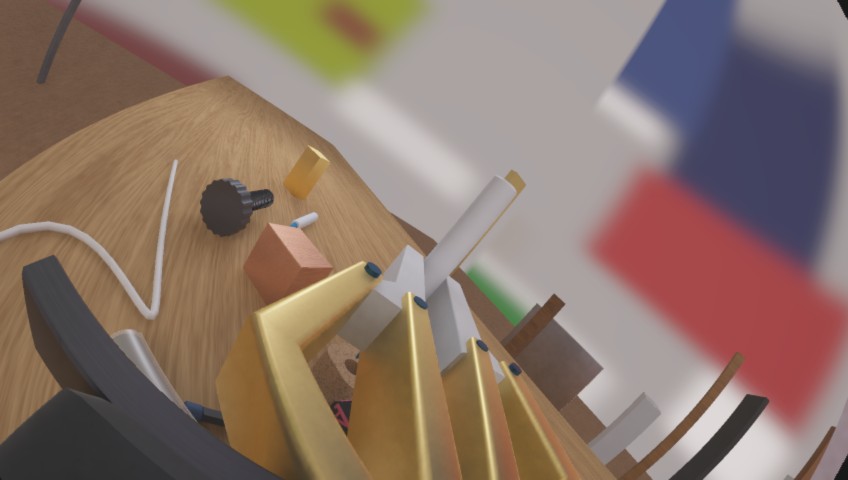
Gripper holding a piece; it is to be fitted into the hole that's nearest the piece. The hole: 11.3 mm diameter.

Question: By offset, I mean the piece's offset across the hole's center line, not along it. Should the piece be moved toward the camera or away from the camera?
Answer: away from the camera
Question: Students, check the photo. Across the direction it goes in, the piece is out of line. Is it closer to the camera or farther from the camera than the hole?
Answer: Closer
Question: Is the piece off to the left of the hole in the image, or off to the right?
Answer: It's off to the left.
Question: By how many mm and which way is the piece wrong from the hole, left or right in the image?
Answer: 2.2 mm left
